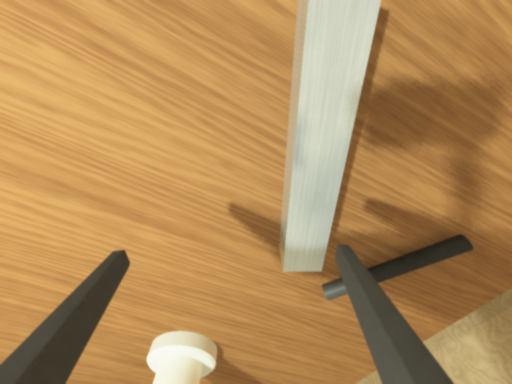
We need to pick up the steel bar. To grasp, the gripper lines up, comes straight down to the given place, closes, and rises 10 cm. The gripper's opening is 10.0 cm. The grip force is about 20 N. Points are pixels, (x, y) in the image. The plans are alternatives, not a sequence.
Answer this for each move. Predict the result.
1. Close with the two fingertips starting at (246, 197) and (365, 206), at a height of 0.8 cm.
It swings in the fingers, since they grip too far from its center of mass.
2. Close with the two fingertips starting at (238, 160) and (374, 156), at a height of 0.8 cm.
It's held firmly, and lifts cleanly.
